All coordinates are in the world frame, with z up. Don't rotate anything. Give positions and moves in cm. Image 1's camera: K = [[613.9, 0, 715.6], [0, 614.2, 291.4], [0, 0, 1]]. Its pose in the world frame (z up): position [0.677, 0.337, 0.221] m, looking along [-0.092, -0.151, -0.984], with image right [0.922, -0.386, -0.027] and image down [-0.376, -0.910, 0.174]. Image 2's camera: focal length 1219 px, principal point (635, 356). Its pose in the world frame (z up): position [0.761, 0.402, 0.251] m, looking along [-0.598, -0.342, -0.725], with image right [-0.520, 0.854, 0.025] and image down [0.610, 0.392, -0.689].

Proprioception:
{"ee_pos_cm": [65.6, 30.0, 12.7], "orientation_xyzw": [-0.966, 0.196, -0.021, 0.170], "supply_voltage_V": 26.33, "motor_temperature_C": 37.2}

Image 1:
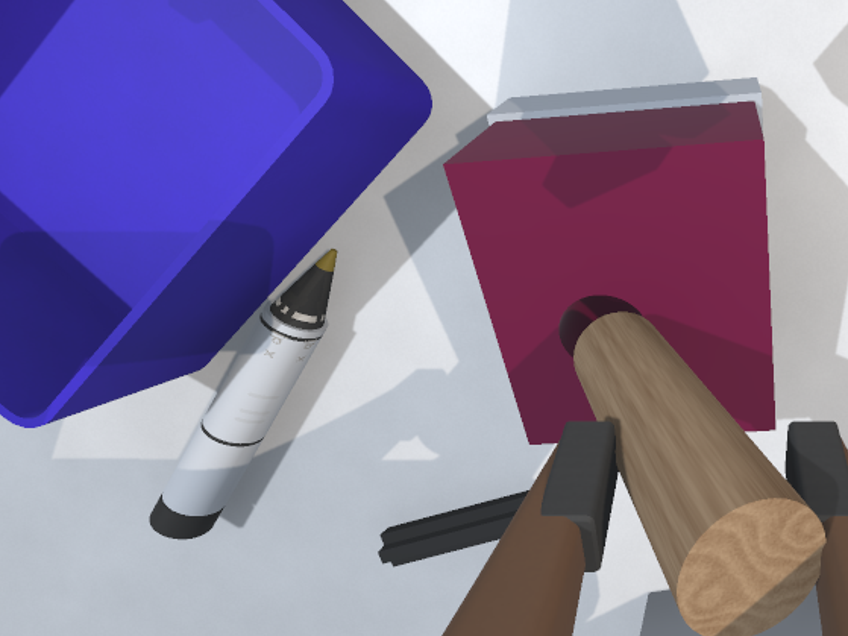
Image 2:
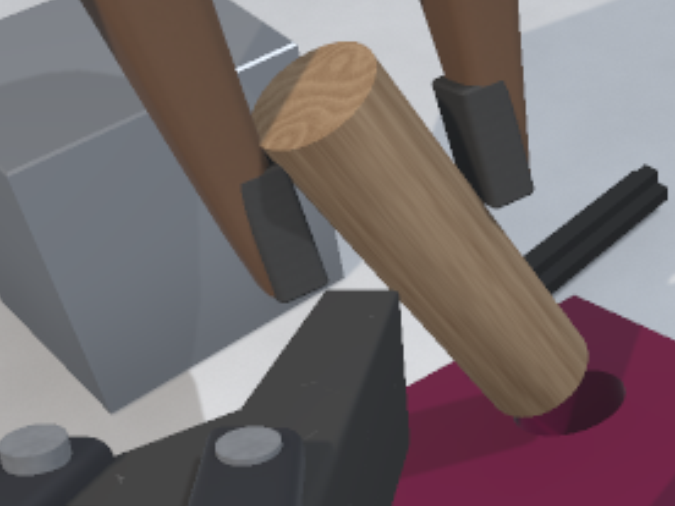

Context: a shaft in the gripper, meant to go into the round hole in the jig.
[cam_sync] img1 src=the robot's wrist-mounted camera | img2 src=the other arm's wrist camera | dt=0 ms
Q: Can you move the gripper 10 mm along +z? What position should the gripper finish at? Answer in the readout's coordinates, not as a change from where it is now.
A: [65.6, 30.0, 13.7]

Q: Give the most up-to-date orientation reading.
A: [-0.966, 0.196, -0.021, 0.170]
